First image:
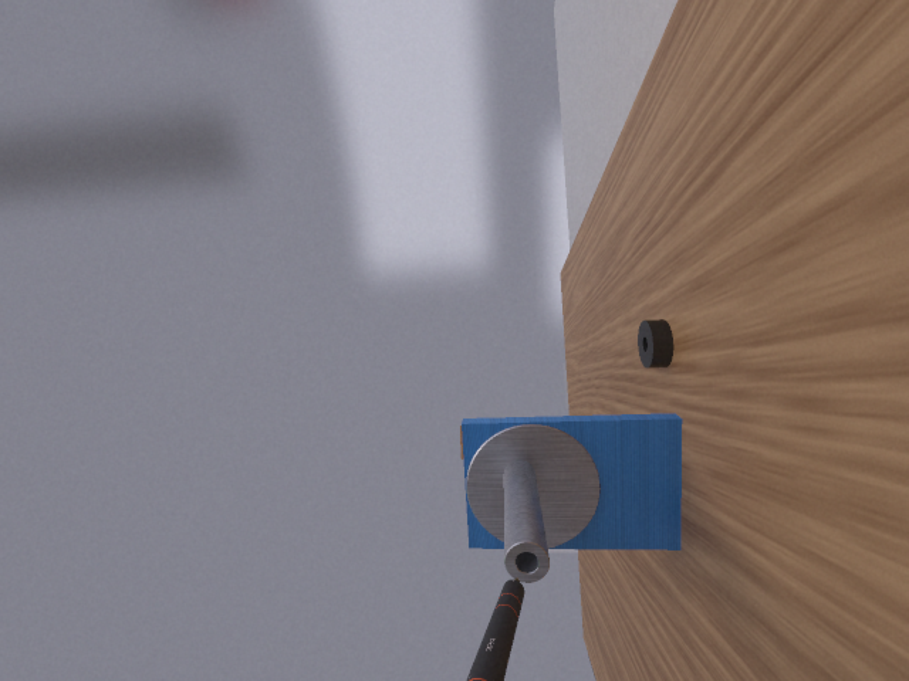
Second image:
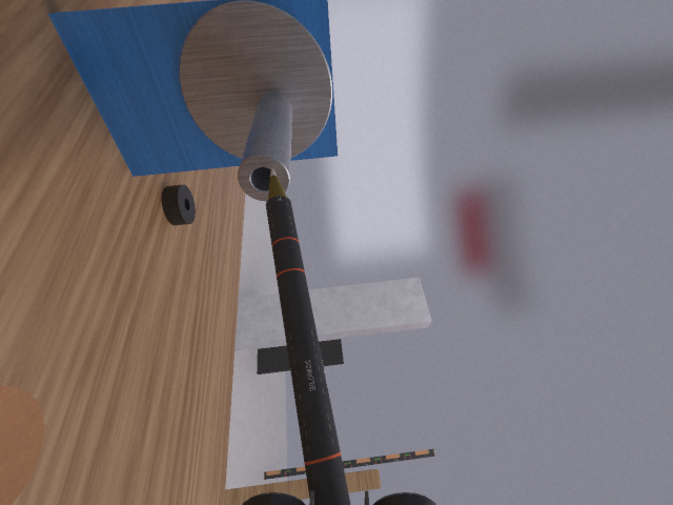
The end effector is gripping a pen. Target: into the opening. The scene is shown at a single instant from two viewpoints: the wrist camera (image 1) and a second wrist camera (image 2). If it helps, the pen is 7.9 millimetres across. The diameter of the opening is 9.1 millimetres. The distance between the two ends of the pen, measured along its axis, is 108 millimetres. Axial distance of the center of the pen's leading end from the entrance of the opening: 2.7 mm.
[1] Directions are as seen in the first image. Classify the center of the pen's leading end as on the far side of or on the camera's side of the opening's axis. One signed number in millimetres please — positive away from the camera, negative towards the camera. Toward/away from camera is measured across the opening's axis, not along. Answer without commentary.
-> 4.8

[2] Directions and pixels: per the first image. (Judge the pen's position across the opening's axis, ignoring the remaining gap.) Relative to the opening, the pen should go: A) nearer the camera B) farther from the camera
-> A
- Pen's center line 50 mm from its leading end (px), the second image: (296, 310)
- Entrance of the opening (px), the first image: (526, 562)
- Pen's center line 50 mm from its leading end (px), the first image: (500, 632)
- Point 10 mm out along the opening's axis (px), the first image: (528, 580)
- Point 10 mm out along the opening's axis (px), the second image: (261, 194)
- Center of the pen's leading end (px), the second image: (272, 169)

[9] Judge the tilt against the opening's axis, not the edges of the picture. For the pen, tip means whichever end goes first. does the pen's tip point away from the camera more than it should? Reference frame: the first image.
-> yes

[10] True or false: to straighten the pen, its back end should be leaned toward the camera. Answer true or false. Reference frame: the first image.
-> false
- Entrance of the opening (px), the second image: (264, 179)

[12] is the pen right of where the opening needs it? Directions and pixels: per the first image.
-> no
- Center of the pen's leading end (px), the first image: (517, 578)

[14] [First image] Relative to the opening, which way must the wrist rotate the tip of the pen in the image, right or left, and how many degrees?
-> Left, 6 degrees
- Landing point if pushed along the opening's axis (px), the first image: (517, 574)
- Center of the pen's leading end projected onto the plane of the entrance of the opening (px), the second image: (272, 165)
